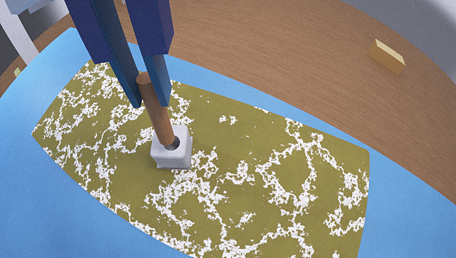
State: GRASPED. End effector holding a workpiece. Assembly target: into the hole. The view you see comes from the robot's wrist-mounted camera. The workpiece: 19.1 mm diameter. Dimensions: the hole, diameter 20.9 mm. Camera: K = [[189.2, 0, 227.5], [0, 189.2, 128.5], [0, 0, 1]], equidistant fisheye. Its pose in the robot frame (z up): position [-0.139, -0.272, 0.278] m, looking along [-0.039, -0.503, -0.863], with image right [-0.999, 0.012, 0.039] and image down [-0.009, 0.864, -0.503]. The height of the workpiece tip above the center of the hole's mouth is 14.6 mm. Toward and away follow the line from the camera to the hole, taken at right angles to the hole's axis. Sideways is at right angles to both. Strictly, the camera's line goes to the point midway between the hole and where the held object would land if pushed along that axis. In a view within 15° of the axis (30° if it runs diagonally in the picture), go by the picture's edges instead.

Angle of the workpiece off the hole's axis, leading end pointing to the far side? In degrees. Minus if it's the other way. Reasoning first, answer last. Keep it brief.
If it were straight, the workpiece would be seen about 31° from end-on
It's seen about 38° from end-on
Its rear end leans 38 - 31 = 7° to the far side, so its leading end points to the near side
Answer: -7

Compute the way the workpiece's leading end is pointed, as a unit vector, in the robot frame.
[0.01, 0.14, -0.99]

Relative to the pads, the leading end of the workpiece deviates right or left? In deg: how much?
left, 1°

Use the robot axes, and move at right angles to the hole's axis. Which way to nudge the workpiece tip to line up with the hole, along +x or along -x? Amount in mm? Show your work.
Move right ≈ 2.8 mm, along [-0.85, -0.53, 0.00]
Move to the far side ≈ 0.4 mm, along [0.53, -0.85, 0.00]
x: 2.8 × -0.85 + 0.4 × 0.53 = -2.2 mm
Answer: -x, 2.2 mm

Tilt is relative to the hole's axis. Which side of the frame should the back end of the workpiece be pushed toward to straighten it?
Left

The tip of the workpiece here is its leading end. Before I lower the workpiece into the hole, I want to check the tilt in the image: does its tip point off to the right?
No

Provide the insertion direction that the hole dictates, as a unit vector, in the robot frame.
[0.00, 0.00, -1.00]

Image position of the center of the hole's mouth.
(171,142)

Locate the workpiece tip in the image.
(166,138)

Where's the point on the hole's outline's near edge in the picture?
(175,149)

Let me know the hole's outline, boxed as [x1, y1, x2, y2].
[163, 135, 180, 150]

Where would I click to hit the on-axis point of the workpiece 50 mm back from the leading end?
(156,107)

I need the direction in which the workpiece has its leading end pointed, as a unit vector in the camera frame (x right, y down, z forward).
[-0.04, 0.62, 0.78]

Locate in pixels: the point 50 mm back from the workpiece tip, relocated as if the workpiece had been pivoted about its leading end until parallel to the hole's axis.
(154,113)

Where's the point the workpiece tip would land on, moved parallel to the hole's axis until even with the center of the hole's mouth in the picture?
(169,144)
